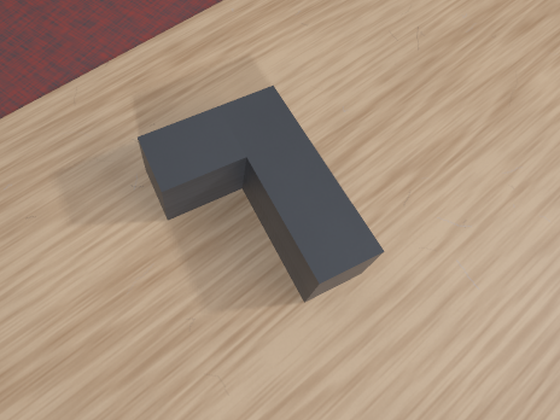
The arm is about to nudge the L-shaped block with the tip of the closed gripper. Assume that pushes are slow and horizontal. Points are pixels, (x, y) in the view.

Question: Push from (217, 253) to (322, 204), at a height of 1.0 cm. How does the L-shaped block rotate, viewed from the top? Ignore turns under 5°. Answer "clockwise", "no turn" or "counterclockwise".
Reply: counterclockwise
